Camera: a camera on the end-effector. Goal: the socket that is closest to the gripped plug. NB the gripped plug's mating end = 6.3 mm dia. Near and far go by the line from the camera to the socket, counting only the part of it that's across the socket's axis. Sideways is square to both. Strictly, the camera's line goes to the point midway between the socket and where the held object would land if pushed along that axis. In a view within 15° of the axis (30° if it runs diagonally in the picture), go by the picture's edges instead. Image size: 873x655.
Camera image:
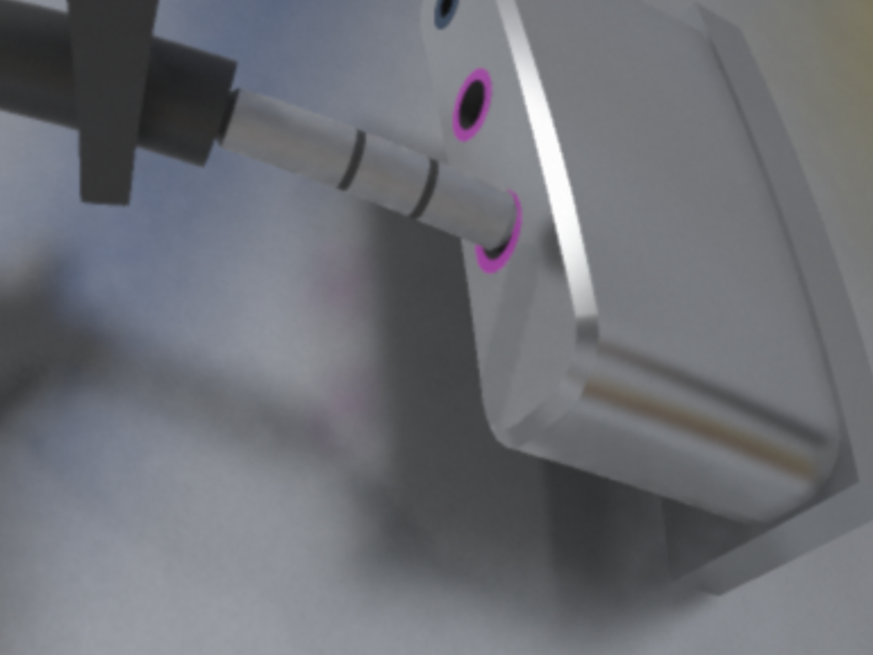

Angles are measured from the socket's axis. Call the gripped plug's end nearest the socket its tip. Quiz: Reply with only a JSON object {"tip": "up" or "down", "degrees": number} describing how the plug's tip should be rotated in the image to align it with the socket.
{"tip": "up", "degrees": 4}

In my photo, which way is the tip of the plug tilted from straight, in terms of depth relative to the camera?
Toward the camera

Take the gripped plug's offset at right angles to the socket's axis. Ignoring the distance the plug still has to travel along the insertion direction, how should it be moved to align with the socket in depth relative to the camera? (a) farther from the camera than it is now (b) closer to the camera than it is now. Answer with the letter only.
a

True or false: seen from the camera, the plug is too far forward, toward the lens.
True

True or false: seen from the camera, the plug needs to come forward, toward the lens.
False
